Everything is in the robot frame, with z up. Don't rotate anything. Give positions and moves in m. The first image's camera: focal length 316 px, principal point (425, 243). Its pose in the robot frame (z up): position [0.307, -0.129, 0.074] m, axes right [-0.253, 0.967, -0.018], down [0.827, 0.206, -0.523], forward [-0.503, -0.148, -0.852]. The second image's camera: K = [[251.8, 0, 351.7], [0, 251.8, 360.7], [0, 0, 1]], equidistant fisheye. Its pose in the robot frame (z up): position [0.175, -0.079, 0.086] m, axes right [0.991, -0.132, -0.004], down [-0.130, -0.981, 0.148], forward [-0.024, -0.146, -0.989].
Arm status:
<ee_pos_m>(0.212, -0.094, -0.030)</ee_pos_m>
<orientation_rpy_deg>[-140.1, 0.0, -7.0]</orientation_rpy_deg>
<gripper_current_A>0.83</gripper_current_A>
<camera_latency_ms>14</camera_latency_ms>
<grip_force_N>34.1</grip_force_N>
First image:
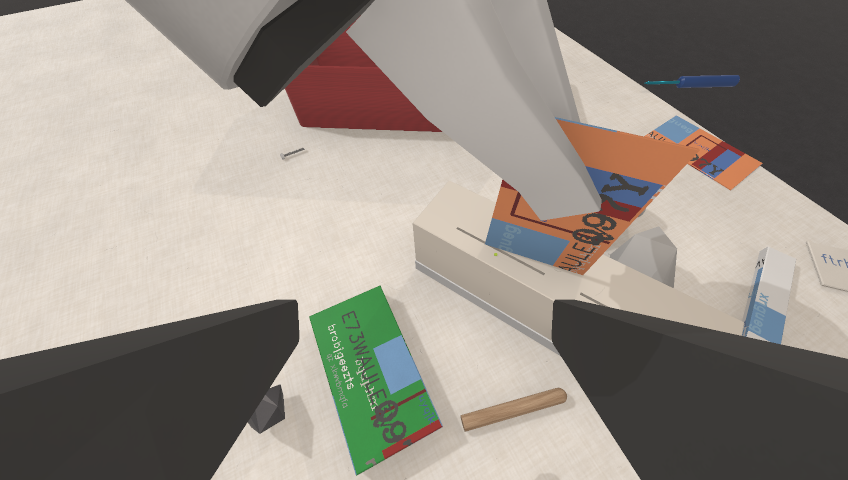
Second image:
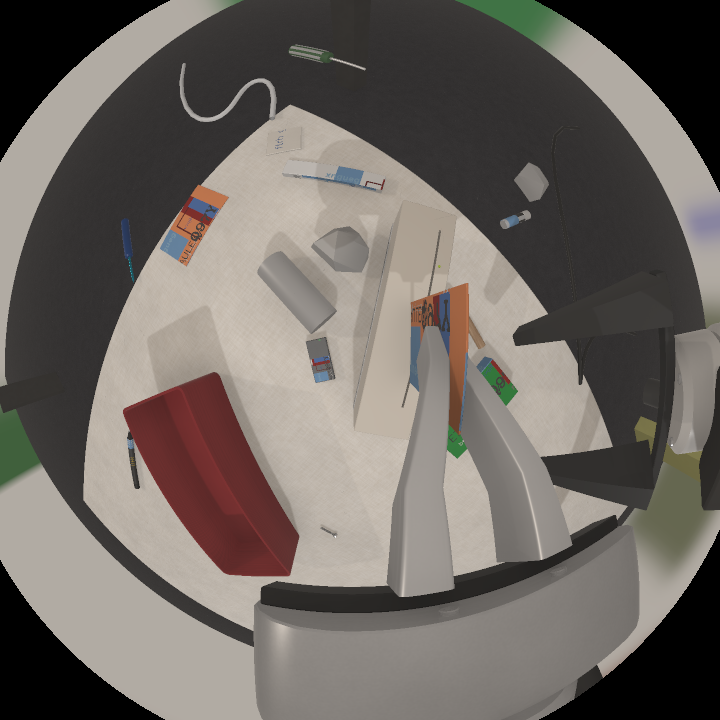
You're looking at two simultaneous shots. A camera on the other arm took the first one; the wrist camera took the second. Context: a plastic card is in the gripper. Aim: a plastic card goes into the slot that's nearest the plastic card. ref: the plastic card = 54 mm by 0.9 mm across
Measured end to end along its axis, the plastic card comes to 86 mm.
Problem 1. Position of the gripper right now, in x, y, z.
(0.212, -0.094, -0.030)
